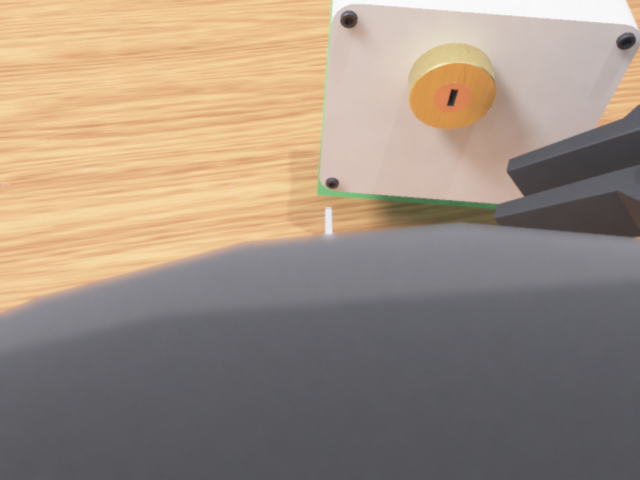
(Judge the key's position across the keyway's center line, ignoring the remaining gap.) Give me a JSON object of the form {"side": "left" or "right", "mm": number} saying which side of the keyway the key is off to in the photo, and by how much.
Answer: {"side": "left", "mm": 41.0}
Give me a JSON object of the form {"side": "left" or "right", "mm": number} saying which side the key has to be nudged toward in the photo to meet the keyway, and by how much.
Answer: {"side": "right", "mm": 41.0}
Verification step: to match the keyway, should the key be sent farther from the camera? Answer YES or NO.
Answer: NO
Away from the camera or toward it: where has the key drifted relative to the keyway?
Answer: Away from it
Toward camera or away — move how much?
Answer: 10.6 mm toward the camera.
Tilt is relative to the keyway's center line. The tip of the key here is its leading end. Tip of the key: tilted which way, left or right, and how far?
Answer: 3° to the left
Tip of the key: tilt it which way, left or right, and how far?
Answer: 3° to the right
